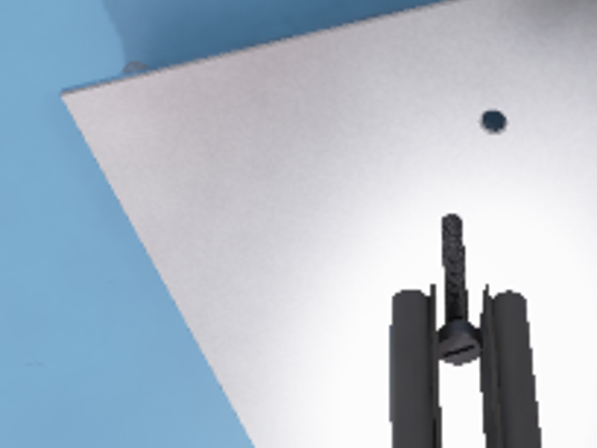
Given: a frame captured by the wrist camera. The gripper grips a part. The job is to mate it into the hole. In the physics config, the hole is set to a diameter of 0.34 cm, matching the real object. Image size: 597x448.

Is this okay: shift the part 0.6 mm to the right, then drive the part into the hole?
Not yet. Tilt the part's rear end 15.4 deg to the left and 2.2 deg nearer to the camera, pivoting on its tip. Then make that move, and push it straight in.
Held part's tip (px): (451, 221)
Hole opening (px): (493, 122)
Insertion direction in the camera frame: [0.25, -0.66, 0.71]
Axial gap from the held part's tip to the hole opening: 25.8 mm
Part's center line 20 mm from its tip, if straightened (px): (415, 317)
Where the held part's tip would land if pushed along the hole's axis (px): (489, 120)
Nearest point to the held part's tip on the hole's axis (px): (456, 223)
